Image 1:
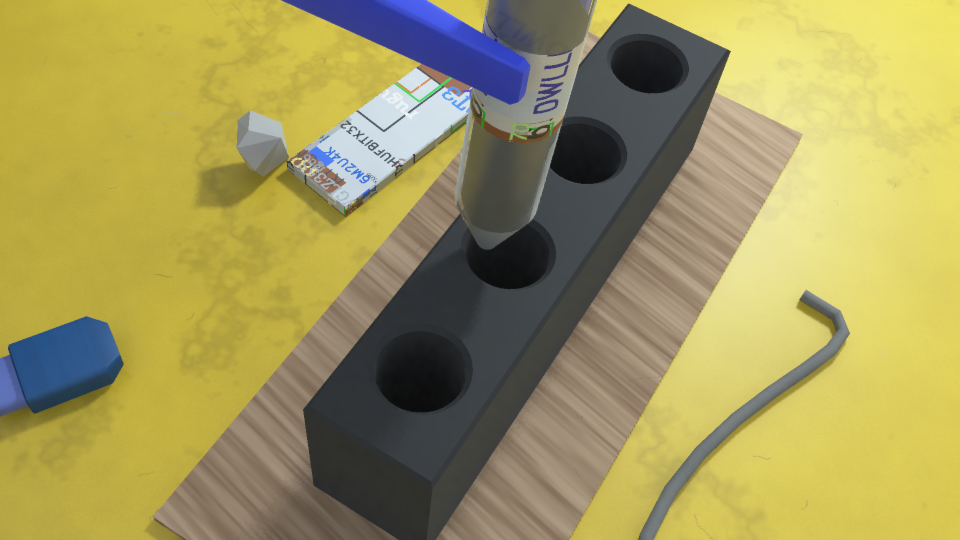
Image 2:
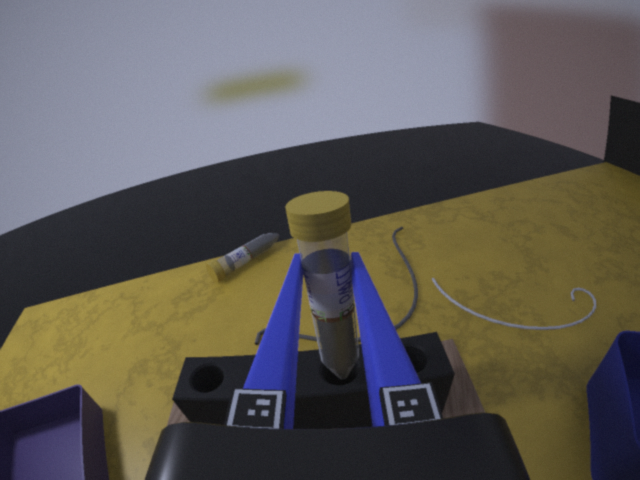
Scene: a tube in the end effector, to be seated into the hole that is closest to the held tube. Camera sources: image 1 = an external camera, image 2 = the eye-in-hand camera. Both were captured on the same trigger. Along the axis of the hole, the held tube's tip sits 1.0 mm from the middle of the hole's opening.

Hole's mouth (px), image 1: (508, 250)
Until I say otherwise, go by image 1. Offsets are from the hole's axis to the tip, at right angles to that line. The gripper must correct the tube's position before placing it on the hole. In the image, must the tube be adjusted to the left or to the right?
To the right
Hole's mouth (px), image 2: (340, 368)
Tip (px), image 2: (342, 375)
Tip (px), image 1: (486, 241)
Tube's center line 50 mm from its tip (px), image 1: (508, 146)
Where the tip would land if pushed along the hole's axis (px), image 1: (486, 243)
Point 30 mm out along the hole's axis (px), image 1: (518, 196)
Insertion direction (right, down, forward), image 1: [-0.08, 0.55, 0.83]
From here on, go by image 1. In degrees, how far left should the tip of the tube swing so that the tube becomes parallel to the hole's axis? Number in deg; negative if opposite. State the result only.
-2
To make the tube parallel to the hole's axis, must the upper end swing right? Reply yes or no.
No
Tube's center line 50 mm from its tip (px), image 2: (335, 328)
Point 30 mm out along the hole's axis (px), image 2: (336, 343)
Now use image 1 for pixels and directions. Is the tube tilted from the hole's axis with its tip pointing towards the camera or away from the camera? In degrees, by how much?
0 degrees
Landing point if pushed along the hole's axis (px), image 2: (343, 376)
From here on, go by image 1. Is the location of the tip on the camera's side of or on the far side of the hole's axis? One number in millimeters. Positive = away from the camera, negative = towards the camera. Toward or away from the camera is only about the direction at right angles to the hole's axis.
1.5
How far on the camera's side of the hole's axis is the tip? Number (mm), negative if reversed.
-1.5
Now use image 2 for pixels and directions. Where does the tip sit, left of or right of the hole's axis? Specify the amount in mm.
Right, 1.6 mm
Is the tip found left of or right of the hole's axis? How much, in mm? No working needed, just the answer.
Right, 1.6 mm
